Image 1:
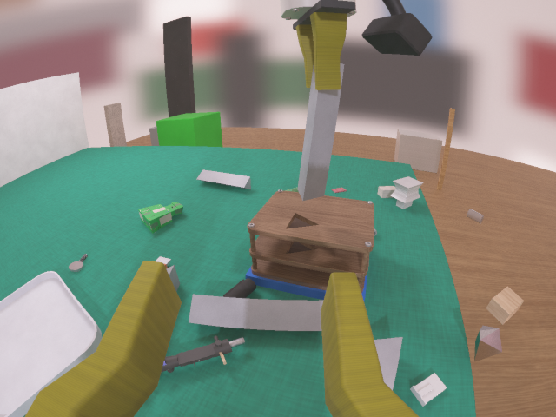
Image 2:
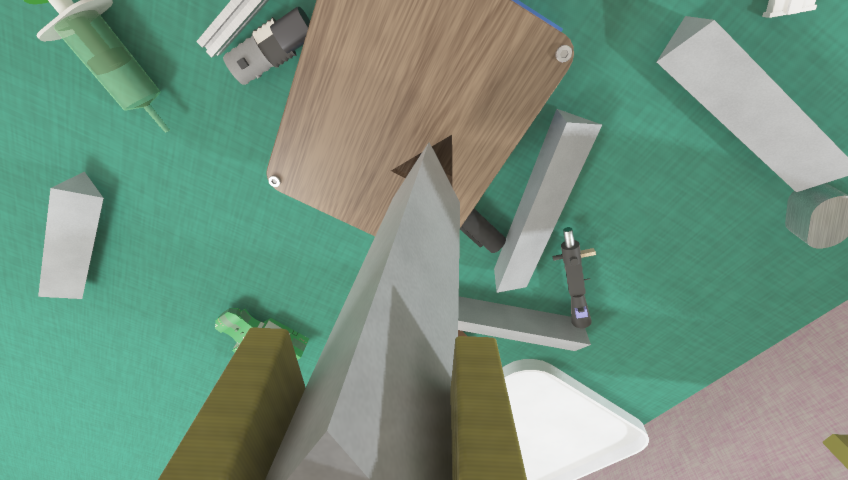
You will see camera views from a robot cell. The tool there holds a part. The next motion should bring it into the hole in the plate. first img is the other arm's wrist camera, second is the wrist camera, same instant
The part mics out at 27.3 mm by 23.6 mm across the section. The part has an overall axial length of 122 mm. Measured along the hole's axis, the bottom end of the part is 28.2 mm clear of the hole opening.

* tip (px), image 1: (308, 195)
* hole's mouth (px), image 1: (300, 221)
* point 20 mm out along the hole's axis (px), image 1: (300, 203)
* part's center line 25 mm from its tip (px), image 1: (312, 169)
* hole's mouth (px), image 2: (431, 170)
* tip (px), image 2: (427, 181)
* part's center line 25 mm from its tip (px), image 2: (421, 205)
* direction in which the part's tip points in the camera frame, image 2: [0.09, -0.45, 0.89]
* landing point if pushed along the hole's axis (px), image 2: (432, 155)
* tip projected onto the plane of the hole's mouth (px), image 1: (307, 221)
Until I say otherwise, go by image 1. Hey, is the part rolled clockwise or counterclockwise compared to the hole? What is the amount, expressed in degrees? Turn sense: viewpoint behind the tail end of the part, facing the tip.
counterclockwise, 25 degrees
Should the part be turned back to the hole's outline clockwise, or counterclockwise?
clockwise
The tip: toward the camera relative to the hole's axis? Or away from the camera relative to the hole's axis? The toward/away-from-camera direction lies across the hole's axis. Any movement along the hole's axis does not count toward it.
away
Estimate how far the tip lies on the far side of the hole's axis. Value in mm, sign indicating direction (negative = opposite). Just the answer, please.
1.5
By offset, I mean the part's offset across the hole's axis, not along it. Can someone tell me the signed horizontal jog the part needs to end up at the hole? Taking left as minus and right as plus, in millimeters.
-7.0 mm
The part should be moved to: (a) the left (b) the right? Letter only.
a
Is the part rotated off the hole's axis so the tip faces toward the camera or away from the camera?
toward
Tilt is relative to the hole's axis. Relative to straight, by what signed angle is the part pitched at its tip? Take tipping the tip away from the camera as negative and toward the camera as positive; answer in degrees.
+2°
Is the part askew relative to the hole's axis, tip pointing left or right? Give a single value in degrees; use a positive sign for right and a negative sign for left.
-6
